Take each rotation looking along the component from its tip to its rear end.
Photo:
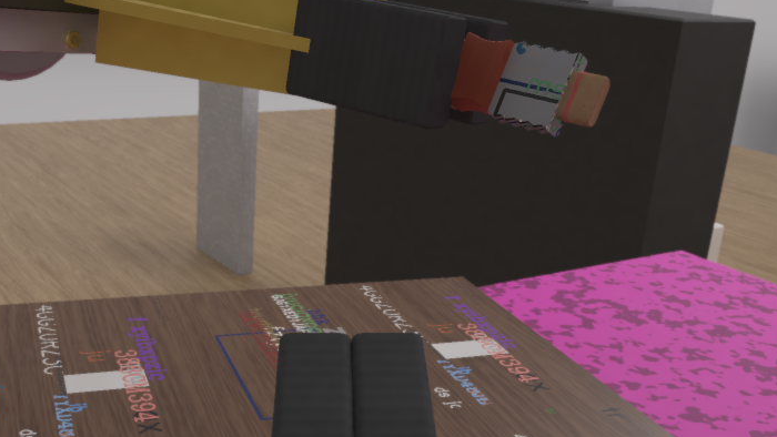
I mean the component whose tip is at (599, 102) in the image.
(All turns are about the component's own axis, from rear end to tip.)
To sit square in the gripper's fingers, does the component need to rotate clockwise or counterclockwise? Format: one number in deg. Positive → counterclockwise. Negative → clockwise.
+20
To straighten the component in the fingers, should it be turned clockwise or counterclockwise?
Counterclockwise
